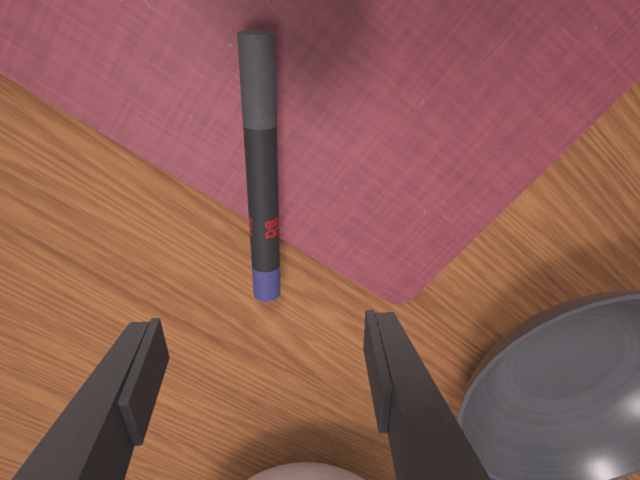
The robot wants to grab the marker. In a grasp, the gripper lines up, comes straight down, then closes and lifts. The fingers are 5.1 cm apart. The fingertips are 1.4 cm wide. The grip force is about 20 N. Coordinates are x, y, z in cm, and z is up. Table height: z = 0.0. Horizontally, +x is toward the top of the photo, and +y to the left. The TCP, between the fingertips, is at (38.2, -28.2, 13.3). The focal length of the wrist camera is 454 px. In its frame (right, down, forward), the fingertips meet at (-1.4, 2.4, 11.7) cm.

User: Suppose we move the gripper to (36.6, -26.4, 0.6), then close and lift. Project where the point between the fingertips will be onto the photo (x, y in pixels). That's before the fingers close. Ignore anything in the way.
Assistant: (245, 187)

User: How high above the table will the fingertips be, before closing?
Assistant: 0.6 cm

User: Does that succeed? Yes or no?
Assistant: Yes
